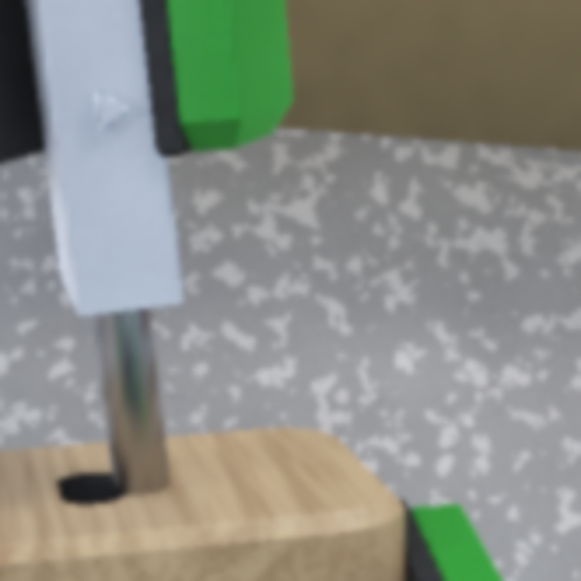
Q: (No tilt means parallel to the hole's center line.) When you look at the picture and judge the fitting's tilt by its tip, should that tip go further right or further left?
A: The tip should go further left.
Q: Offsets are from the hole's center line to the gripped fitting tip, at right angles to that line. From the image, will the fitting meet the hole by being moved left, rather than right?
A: Yes
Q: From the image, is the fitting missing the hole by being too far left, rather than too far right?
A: No
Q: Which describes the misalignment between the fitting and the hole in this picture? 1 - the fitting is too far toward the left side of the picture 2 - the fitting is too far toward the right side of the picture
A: 2
